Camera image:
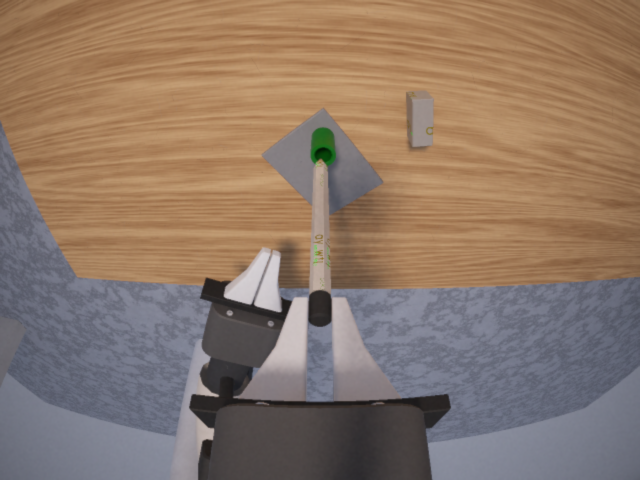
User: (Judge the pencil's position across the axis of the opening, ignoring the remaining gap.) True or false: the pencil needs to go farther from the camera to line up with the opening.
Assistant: False
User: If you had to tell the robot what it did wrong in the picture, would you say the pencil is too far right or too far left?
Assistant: I'd say it's too far left.
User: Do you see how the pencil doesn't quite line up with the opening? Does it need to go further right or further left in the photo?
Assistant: It needs to go further right.
